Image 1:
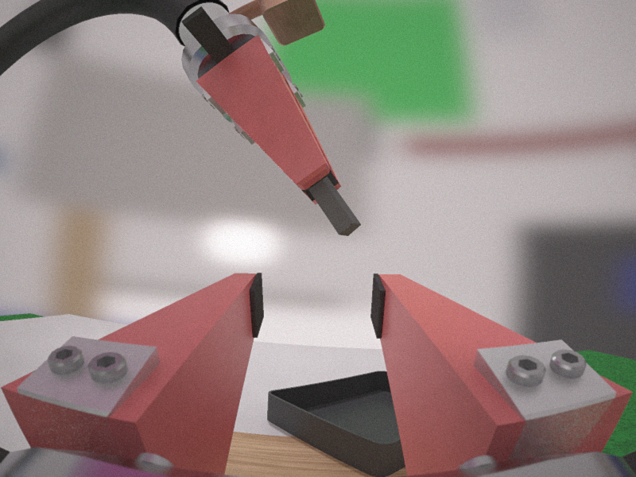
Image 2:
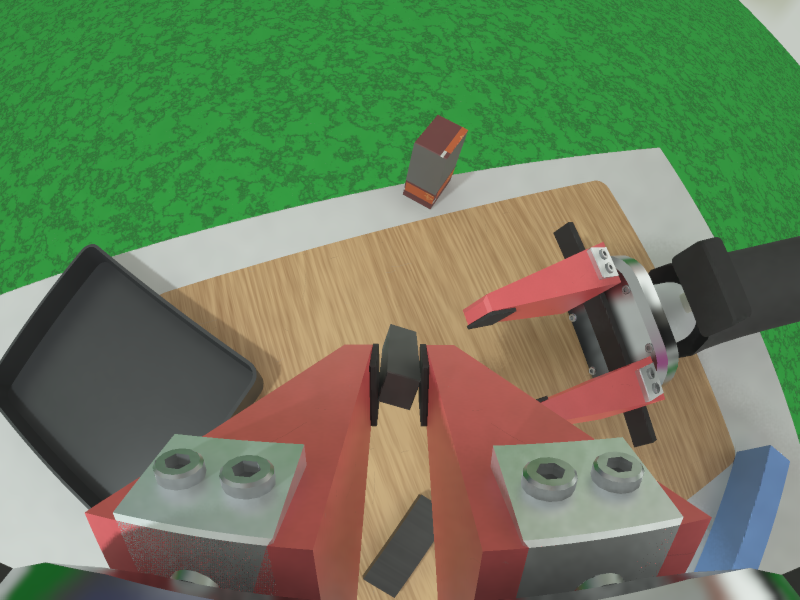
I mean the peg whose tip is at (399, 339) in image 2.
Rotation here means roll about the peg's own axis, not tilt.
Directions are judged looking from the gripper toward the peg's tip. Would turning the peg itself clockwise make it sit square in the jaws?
no

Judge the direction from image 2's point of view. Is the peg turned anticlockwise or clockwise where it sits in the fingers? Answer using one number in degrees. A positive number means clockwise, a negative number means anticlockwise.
+18

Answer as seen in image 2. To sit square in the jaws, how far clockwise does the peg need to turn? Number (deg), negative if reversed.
-18
